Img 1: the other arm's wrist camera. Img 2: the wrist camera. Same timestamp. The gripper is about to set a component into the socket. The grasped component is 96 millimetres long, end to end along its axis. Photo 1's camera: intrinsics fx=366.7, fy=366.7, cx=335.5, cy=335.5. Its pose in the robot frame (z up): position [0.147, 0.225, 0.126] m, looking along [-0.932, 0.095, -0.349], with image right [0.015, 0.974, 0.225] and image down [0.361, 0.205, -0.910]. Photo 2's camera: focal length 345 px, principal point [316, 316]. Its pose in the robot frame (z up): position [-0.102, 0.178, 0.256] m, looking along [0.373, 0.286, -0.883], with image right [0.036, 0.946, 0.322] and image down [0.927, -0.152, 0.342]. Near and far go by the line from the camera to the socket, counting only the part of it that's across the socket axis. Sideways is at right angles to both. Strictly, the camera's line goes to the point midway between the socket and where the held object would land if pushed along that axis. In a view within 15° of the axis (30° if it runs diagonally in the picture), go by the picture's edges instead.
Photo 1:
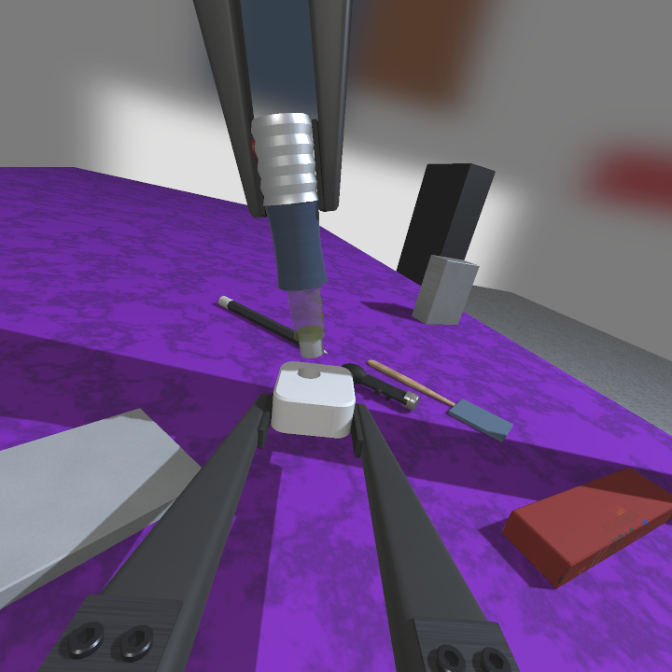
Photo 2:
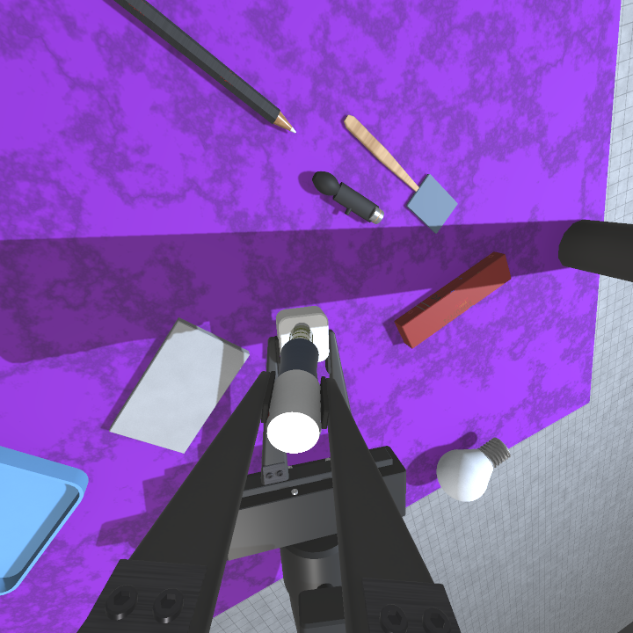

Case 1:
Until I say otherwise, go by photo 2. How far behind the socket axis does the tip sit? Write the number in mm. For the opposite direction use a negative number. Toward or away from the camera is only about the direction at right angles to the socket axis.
-4.8
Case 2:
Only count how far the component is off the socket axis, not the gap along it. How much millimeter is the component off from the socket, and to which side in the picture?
2.6 mm to the right
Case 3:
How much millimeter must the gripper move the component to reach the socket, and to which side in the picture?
2.6 mm to the left
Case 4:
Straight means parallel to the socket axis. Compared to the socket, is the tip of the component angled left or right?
Right.
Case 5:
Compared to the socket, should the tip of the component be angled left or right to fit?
Left.
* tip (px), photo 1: [312, 353]
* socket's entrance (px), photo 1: [308, 373]
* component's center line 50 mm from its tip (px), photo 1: [297, 245]
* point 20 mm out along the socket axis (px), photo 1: [313, 332]
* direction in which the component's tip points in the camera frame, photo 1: [0.10, 0.92, 0.38]
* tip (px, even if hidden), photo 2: [301, 329]
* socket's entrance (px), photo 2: [299, 332]
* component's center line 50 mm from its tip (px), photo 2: [298, 370]
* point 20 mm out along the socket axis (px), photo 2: [304, 345]
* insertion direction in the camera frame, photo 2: [-0.23, -0.34, 0.91]
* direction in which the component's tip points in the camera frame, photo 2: [0.00, -0.39, 0.92]
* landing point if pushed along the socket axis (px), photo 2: [299, 325]
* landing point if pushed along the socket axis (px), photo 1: [310, 368]
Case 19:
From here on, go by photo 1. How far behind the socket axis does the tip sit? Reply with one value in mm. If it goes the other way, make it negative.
+5.4
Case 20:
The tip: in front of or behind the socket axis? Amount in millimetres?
behind, 5.4 mm
